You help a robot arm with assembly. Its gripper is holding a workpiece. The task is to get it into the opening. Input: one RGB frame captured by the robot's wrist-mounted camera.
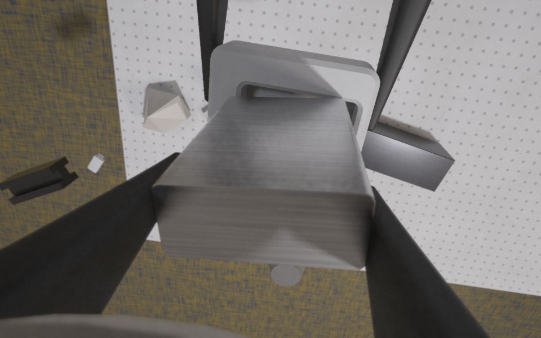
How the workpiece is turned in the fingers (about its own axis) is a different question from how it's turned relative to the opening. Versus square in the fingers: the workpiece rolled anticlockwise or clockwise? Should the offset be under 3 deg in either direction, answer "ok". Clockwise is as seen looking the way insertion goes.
anticlockwise
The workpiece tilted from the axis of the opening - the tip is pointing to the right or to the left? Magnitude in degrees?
2 deg left
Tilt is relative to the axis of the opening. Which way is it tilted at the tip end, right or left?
left
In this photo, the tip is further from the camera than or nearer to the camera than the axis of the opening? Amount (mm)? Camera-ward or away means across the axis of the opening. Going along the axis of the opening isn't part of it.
1.3 mm further
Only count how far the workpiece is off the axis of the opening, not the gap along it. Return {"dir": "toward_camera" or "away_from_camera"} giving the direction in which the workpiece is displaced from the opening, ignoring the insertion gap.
{"dir": "away_from_camera"}
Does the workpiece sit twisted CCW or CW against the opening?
It sits twisted 8° CCW.
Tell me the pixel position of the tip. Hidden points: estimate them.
(285, 121)
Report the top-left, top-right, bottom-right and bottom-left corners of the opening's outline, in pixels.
(240, 84), (360, 104), (347, 153), (236, 132)
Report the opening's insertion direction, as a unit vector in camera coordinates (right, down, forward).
[0.15, -0.44, 0.88]
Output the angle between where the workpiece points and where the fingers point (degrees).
0
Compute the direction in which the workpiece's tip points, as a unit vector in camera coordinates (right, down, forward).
[0.11, -0.45, 0.89]
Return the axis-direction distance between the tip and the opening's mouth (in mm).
3.9
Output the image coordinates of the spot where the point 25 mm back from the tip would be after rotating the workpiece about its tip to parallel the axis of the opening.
(278, 141)
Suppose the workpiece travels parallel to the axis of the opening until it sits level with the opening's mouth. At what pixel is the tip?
(286, 119)
